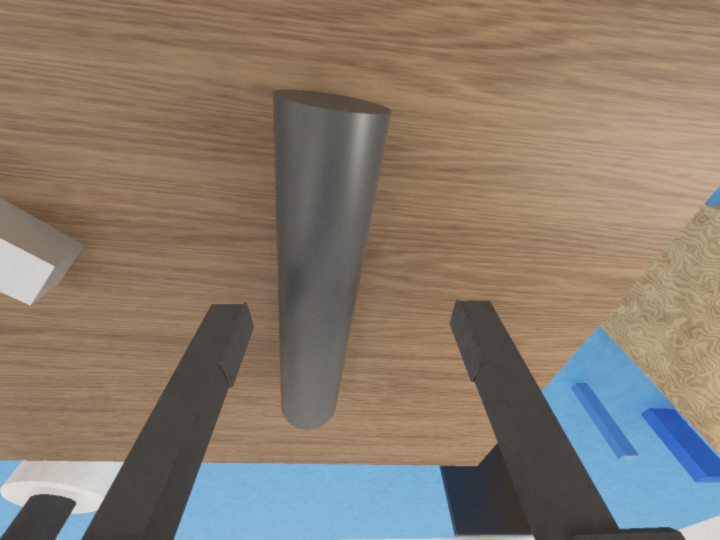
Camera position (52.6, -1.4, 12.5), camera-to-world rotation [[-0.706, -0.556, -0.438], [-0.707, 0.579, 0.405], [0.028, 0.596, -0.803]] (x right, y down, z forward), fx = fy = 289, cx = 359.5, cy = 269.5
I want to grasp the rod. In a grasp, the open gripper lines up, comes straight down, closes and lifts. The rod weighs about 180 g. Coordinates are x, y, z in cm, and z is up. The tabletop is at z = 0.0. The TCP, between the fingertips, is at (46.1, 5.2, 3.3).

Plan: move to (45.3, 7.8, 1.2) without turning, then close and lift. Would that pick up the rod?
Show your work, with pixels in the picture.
Open fingertips: (248, 320) and (411, 318)
Their height above the table: 1.2 cm
Way in: clear.
The fingers overlap it by 2.5 cm from their tips.
Width at the pads: 3.8 cm
Once gripped, the pads press on it about 5° from head-on.
Weight: about 180 g
Center of mass: (317, 306), 1.6 cm horizontally from the middle of where it's gripped
The pads can hold that.
Answer: Yes
